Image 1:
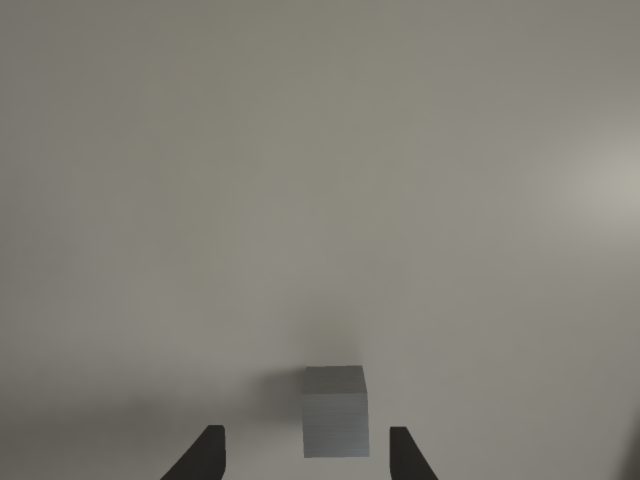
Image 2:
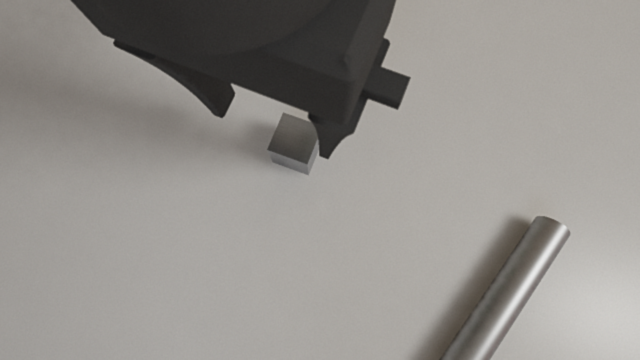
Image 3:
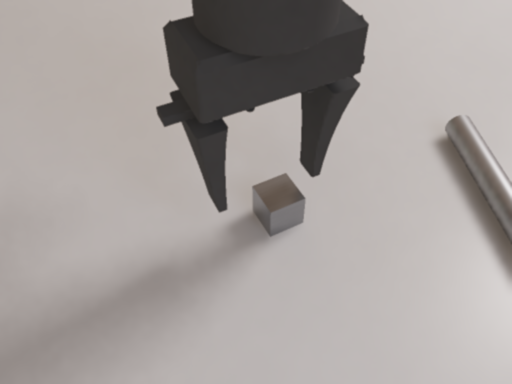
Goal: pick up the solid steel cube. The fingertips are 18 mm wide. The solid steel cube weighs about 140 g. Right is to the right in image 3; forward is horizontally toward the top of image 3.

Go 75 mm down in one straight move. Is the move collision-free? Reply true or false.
false
